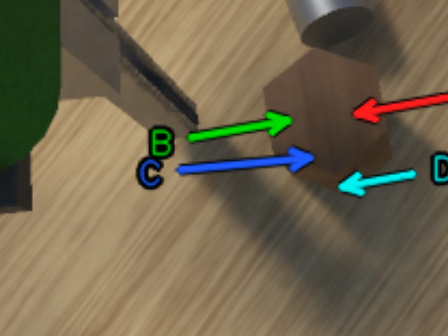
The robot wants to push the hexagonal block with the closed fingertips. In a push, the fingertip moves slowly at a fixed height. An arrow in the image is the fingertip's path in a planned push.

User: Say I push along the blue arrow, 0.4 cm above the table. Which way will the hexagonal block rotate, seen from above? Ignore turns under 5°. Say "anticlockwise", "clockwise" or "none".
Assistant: anticlockwise
